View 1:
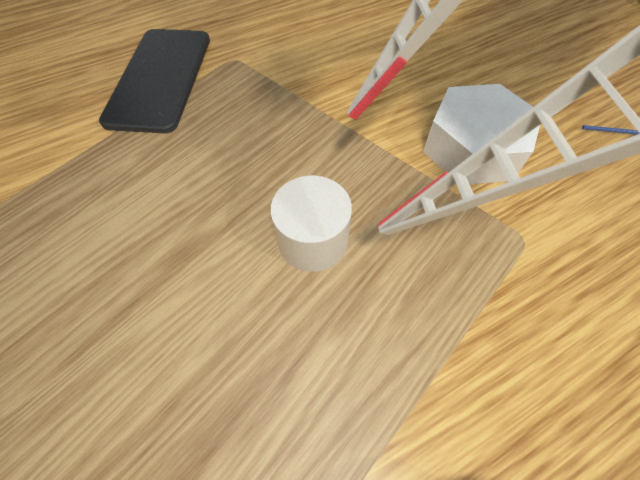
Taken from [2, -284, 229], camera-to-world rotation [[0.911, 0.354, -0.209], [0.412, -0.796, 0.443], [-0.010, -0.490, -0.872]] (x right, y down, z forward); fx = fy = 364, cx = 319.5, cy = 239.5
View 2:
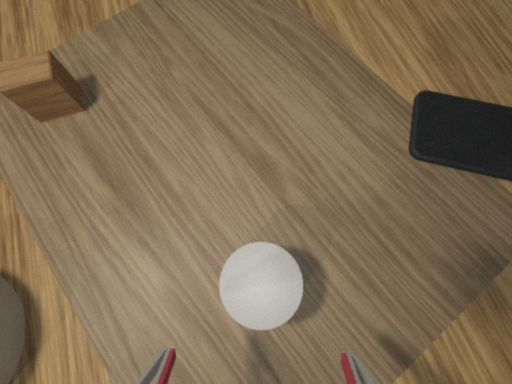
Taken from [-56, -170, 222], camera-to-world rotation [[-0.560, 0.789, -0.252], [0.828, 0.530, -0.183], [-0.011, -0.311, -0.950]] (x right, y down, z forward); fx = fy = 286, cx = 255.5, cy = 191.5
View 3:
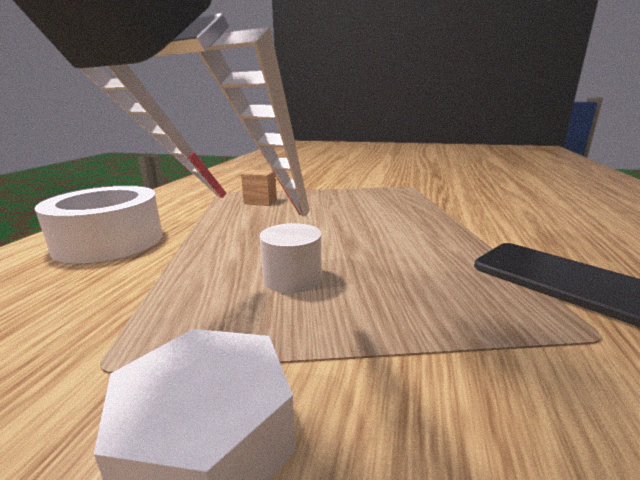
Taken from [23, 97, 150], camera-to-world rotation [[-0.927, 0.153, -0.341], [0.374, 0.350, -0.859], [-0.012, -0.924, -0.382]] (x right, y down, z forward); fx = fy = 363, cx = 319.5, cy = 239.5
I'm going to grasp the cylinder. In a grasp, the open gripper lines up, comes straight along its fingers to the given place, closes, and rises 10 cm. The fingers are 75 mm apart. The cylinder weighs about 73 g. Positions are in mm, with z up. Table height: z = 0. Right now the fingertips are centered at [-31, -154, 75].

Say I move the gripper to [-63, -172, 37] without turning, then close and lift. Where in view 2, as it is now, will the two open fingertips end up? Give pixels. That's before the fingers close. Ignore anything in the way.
[203, 272] and [324, 275]

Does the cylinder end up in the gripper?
Yes
